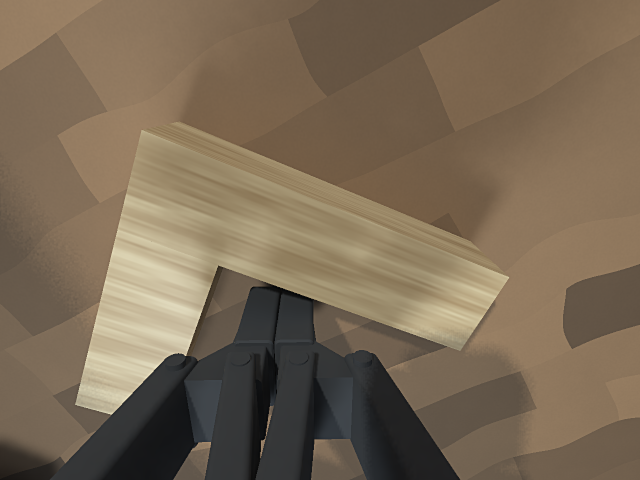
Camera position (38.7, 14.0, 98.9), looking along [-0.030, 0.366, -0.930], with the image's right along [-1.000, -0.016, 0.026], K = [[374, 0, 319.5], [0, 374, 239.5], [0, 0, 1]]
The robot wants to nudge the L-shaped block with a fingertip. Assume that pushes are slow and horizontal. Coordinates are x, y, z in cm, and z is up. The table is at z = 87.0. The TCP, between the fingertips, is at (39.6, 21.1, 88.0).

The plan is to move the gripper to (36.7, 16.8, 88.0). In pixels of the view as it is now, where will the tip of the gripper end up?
(375, 193)

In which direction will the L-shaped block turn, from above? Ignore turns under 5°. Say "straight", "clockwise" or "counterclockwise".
counterclockwise

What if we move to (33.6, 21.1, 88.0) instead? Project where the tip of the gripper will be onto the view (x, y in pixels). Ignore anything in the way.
(457, 314)

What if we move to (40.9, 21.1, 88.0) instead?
(244, 314)
